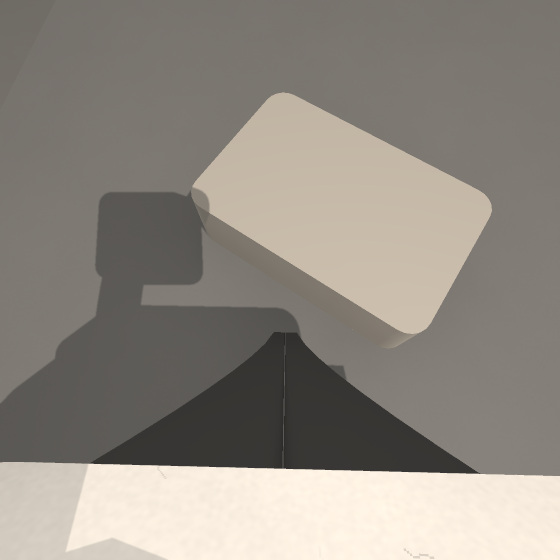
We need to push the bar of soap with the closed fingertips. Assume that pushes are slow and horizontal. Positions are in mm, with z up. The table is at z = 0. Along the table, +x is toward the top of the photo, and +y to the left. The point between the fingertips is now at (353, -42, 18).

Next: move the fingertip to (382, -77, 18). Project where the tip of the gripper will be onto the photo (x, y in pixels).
(391, 253)

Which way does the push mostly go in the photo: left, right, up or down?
right

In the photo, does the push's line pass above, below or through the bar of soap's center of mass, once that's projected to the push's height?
Below it

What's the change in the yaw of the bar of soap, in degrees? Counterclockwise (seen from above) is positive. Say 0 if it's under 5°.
26

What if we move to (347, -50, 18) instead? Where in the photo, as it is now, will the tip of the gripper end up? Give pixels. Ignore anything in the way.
(314, 359)

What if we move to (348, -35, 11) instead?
(263, 358)

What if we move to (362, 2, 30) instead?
(132, 297)

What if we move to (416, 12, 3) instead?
(152, 189)

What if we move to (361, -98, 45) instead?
(517, 284)
